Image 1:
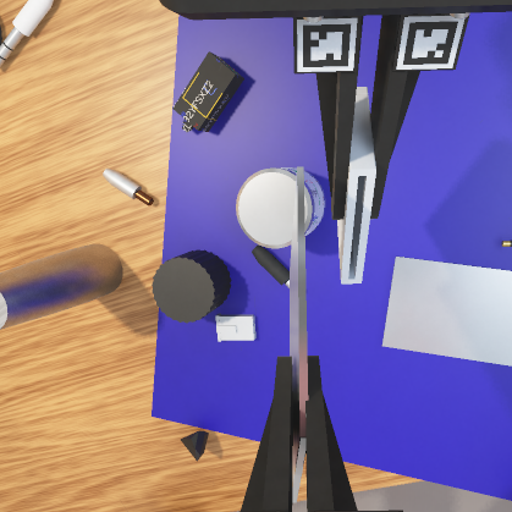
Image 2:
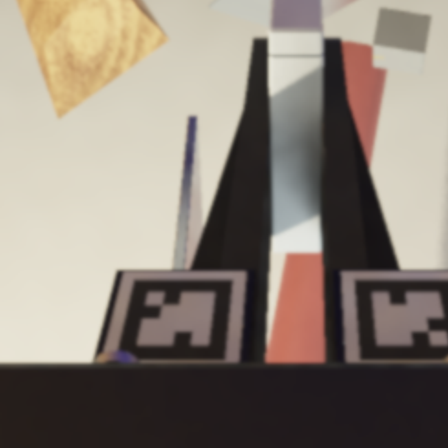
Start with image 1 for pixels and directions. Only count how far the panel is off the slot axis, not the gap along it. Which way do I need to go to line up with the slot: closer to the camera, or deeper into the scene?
Deeper into the scene.
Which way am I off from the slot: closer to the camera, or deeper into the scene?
Closer to the camera.
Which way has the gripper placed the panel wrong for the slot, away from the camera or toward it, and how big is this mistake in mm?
Toward the camera, 8 mm.
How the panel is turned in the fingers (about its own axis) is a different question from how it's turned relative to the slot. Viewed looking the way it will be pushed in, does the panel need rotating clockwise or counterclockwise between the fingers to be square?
counterclockwise
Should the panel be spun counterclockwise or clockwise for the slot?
Counterclockwise
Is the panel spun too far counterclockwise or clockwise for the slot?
Clockwise
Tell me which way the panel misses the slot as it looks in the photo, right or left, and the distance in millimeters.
Left, 22 millimeters
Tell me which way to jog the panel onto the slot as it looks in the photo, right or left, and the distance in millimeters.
Right, 22 millimeters
